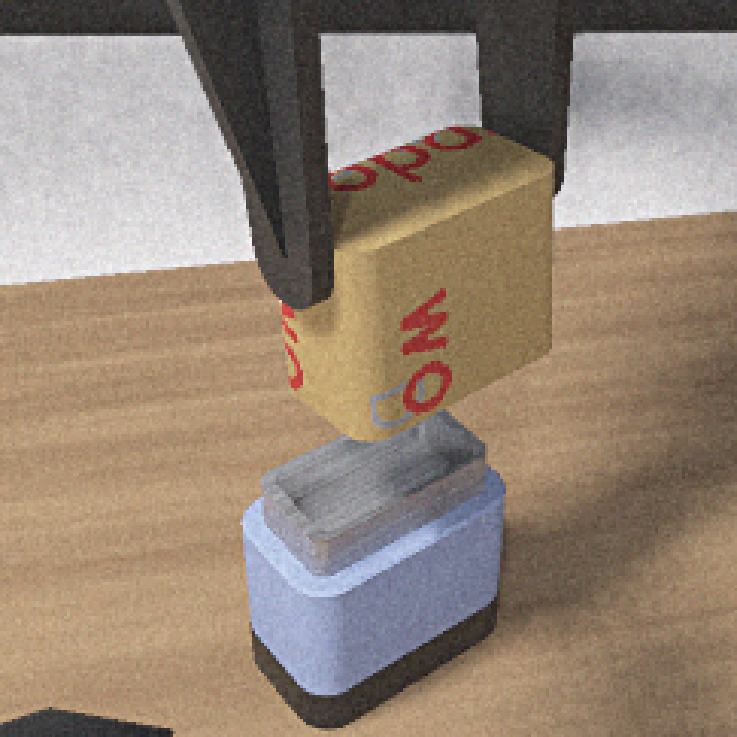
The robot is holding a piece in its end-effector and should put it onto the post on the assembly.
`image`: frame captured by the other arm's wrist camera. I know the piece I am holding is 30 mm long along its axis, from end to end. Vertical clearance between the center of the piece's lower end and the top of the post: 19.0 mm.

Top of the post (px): (375, 464)
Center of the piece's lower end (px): (423, 365)
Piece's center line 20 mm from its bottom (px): (417, 248)
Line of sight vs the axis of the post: 47°
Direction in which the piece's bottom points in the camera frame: [0.03, 0.84, 0.55]
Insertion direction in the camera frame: [-0.03, 0.79, 0.61]
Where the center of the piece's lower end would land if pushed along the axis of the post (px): (421, 458)
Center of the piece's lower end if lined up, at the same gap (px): (375, 371)
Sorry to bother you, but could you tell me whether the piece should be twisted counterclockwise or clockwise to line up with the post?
Clockwise
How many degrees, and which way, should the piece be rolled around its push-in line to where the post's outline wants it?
2° clockwise.
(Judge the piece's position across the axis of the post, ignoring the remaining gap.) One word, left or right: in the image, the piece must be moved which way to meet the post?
left
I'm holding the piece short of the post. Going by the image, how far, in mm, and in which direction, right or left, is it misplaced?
7.2 mm, right
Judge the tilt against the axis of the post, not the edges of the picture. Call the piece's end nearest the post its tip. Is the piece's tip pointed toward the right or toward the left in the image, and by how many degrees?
Toward the right, 3°
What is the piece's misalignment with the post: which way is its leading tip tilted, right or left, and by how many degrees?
Right, 3 degrees
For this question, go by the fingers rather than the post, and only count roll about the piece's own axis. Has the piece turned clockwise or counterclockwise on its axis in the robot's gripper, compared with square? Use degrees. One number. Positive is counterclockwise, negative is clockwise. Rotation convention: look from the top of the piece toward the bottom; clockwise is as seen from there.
0
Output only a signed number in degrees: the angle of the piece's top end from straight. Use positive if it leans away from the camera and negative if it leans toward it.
5
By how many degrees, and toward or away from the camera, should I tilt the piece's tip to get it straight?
5 degrees, away from the camera.
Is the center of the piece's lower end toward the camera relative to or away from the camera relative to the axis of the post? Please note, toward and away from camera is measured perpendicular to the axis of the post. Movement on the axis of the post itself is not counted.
Away
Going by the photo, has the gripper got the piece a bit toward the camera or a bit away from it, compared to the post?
A bit away from the camera, 1.4 mm.
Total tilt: 6°
